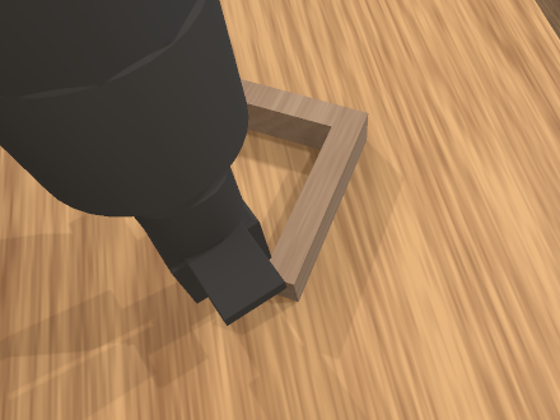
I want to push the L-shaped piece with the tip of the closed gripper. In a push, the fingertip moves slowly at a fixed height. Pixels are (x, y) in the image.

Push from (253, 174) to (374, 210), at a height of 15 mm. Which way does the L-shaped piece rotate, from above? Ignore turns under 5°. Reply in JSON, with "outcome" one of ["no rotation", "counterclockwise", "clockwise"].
{"outcome": "counterclockwise"}
